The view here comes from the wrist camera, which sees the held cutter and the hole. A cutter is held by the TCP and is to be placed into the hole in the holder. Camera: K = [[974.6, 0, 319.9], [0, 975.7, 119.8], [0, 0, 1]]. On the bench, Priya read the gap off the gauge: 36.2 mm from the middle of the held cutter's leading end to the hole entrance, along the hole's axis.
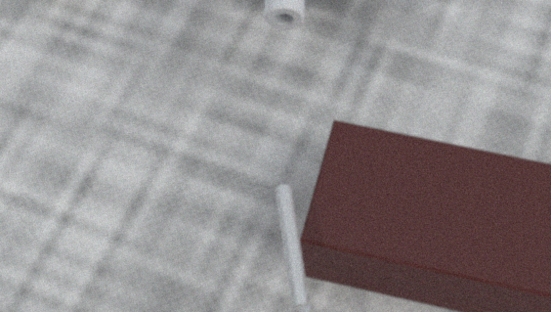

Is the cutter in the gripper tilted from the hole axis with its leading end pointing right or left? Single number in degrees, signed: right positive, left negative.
-9
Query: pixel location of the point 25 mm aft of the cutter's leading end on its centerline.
(301, 307)
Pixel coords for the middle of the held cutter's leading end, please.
(283, 187)
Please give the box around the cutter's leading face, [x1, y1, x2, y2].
[275, 183, 291, 191]
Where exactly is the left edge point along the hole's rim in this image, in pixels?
(274, 19)
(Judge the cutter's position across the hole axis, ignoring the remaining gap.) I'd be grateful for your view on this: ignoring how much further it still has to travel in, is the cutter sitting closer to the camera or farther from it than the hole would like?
farther
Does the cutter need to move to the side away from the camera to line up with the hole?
No
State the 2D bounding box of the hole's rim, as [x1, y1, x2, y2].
[274, 13, 293, 25]
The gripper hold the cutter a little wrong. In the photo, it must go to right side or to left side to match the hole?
Left side
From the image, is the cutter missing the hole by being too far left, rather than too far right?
No
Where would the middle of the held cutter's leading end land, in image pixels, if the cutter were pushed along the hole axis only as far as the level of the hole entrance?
(287, 37)
